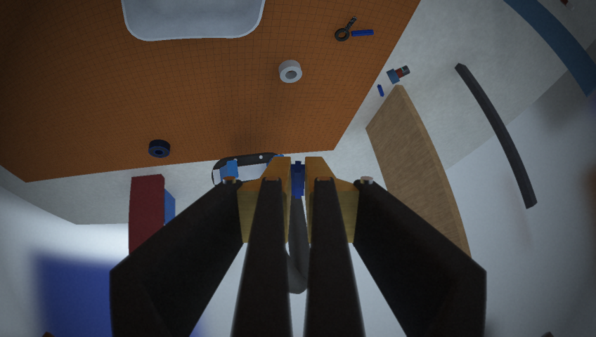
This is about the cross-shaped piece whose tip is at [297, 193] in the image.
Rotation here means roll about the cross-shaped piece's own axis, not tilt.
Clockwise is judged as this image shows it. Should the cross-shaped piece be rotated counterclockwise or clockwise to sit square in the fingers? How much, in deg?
counterclockwise, 3 degrees
